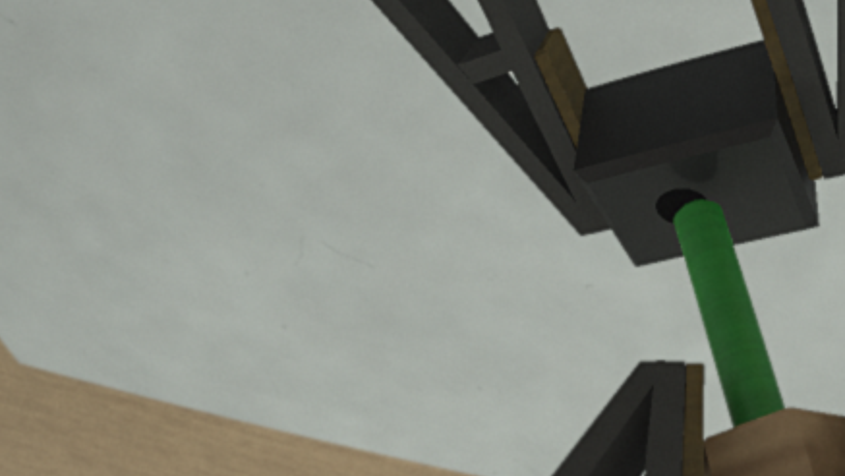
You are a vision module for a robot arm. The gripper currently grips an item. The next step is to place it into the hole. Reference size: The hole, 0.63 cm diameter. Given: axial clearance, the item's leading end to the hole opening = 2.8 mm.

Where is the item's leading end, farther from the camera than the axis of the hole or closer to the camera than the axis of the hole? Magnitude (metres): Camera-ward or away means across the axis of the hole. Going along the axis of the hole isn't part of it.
0.0024 m closer

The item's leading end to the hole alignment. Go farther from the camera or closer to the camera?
Farther

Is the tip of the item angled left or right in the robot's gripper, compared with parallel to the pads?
Left

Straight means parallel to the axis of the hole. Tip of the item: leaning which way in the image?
Left

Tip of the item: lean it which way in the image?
Right

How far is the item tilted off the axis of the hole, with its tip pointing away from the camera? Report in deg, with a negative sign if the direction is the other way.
-6

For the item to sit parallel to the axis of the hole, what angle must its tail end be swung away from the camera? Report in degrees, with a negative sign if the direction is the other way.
-6
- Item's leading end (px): (696, 210)
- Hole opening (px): (682, 207)
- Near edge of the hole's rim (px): (682, 188)
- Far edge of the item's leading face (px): (695, 221)
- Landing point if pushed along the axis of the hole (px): (696, 193)
